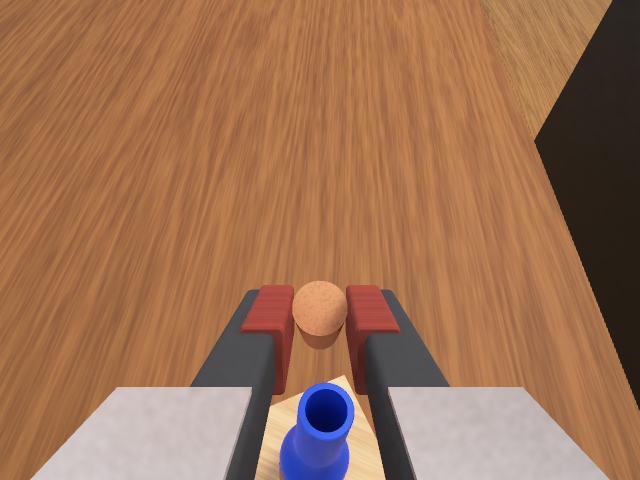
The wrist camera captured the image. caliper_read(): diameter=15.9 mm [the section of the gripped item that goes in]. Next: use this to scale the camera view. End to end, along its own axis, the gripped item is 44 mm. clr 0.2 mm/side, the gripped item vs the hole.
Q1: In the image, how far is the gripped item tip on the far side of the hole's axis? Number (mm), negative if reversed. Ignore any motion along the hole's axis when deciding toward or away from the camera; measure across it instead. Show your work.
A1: Tip at (320, 330), hole at (326, 410)
Gap along the axis ≈ 13.6 mm
Pushed straight in, it lands at (317, 346)
Its miss has a component of 60.6 px away from the camera
Scale that way ≈ 2.43 px/mm
Offset = 60.6 / 2.43 = 24.9 mm
Final answer: 24.9
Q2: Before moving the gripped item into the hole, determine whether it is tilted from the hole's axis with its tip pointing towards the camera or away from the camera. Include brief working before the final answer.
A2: If it were straight, the gripped item would be seen about 28° from end-on
It's seen about 9° from end-on
Its top leans 28 - 9 = 19° towards the camera, so its tip points away from the camera
Final answer: Away
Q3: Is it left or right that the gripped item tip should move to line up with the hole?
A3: Right
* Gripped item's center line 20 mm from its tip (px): (320, 321)
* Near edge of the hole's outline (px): (322, 431)
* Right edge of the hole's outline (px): (347, 414)
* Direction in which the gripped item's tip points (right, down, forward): [0.00, 0.35, 0.94]
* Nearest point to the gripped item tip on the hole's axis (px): (329, 397)
